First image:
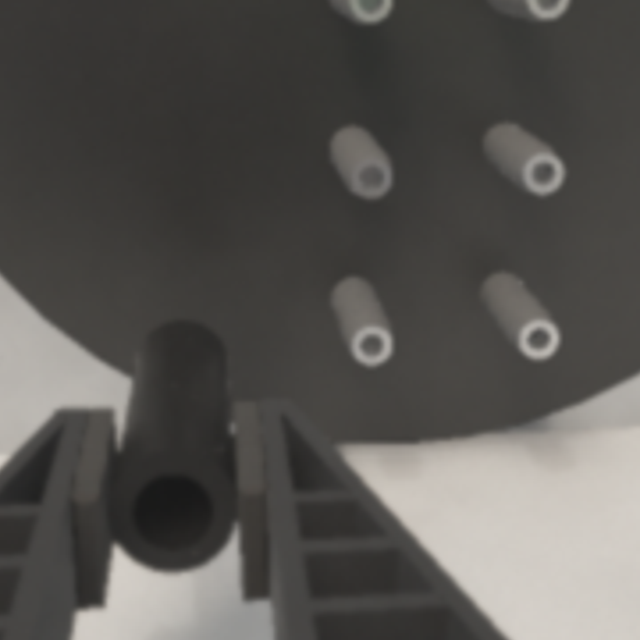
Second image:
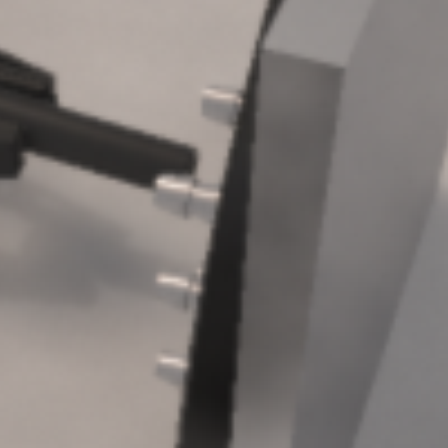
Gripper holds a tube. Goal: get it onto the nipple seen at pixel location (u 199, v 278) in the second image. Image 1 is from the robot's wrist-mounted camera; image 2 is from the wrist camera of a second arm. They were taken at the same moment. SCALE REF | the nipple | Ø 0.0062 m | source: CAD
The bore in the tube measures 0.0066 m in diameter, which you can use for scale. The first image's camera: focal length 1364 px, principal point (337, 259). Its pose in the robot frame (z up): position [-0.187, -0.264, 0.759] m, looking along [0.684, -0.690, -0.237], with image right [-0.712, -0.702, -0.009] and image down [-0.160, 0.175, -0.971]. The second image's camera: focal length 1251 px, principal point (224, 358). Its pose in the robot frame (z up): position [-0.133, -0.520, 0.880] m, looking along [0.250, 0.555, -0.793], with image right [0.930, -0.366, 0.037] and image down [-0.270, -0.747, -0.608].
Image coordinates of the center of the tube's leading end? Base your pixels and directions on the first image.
(182, 364)
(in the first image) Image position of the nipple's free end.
(372, 345)
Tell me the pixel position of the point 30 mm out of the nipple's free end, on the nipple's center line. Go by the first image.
(407, 432)
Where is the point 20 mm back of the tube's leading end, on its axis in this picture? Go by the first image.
(179, 416)
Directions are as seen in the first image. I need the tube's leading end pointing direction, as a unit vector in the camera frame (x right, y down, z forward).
[-0.09, -0.18, 0.98]
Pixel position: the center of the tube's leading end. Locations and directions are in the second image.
(190, 174)
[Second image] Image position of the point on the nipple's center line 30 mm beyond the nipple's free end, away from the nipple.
(47, 235)
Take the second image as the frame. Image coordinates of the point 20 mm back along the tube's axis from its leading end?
(94, 144)
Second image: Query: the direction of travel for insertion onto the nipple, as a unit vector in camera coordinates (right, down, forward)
[0.95, 0.27, -0.17]
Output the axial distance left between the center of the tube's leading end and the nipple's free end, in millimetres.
10
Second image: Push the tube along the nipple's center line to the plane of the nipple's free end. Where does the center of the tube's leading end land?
(239, 187)
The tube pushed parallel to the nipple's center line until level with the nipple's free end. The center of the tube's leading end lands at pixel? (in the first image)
(183, 339)
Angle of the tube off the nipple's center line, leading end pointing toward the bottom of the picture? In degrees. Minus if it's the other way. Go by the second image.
2.1
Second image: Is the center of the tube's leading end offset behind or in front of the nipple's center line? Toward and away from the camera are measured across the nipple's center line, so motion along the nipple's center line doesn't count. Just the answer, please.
behind
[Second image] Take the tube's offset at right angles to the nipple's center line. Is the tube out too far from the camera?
Yes
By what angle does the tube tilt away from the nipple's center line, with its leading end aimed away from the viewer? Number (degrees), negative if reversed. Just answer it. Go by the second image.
2.4
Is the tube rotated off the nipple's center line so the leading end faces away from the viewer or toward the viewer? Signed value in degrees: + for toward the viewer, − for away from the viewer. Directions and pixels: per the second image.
-2.4
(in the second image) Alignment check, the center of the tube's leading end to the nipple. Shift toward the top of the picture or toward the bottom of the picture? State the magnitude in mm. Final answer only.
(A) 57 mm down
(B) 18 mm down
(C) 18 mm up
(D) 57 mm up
B
